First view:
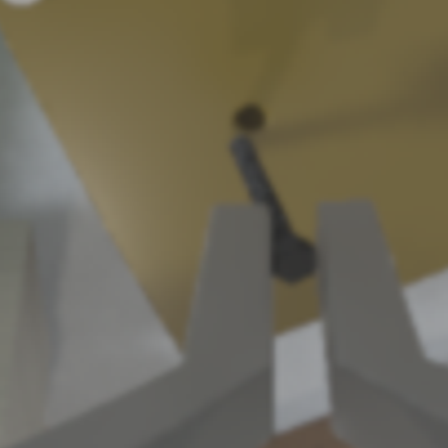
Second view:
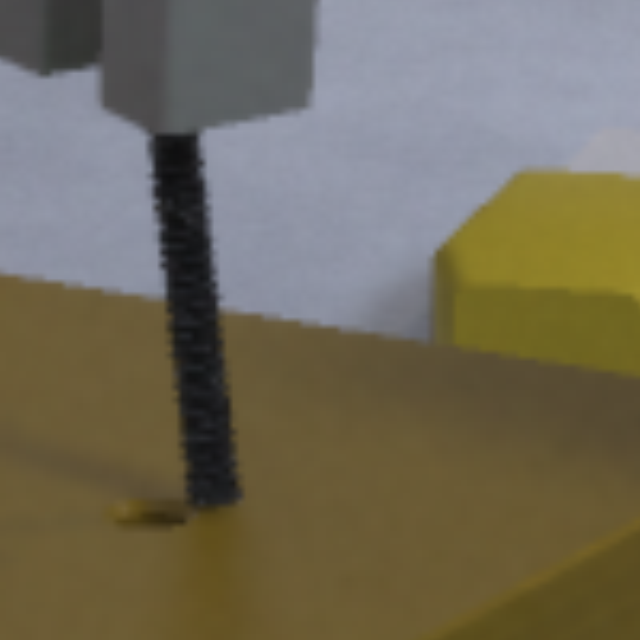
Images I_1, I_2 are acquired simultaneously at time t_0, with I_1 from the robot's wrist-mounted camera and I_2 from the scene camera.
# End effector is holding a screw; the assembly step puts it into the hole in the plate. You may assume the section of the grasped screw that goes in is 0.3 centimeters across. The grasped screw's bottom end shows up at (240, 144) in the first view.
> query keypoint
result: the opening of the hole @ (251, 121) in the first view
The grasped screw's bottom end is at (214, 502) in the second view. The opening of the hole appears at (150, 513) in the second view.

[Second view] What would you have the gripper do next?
Tilt the screw's rear end 3.9 deg right and 6.4 deg to the near side, pivoting on its tip. Move the screw 3.4 mm left. Then slide it straight in.
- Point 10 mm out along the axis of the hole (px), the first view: (260, 163)
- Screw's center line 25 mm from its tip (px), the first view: (294, 262)
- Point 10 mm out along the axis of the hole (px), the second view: (142, 327)
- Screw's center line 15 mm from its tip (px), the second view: (182, 216)
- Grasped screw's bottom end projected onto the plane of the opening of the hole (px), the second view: (215, 508)
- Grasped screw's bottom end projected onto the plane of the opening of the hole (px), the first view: (240, 143)
